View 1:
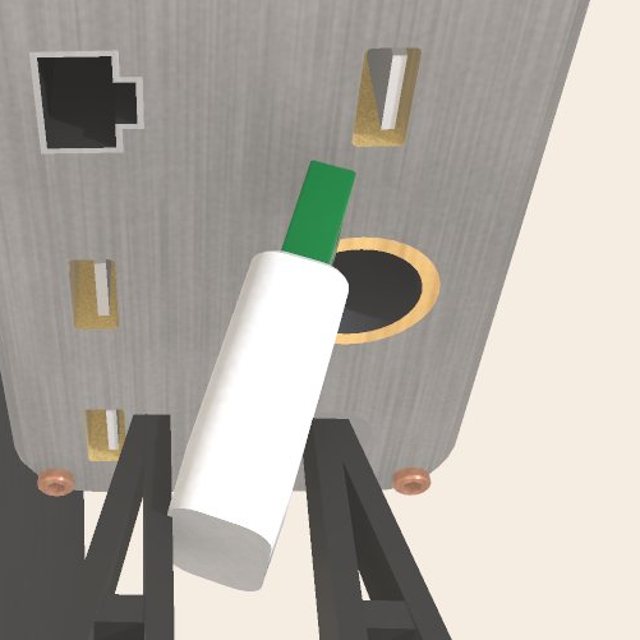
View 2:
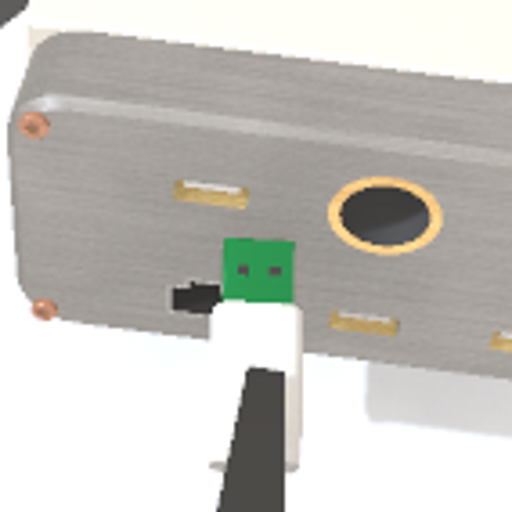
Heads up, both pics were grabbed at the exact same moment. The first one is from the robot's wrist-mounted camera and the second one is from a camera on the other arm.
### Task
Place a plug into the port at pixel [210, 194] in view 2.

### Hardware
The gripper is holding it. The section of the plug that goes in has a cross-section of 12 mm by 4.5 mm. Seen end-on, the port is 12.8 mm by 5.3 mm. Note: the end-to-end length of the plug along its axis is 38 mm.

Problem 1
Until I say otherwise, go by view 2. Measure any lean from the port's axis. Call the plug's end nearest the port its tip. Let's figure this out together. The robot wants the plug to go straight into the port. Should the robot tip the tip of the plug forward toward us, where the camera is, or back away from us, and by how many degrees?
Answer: Back away from us, 19 degrees.

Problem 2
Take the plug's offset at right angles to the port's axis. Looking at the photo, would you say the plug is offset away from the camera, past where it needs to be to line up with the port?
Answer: Yes

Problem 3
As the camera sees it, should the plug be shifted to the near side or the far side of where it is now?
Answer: the near side

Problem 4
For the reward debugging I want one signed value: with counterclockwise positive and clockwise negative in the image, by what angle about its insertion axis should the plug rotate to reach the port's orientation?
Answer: 3°

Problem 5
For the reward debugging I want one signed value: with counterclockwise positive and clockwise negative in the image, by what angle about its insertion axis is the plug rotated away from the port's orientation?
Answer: -3°

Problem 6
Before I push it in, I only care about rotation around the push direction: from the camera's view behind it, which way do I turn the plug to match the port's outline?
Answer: Counterclockwise

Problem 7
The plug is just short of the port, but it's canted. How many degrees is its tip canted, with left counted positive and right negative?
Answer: +7°

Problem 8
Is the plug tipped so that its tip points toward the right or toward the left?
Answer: Its tip points toward the left.

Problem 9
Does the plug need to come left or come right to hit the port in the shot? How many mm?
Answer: Left, 9.4 mm

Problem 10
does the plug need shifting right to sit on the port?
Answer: no
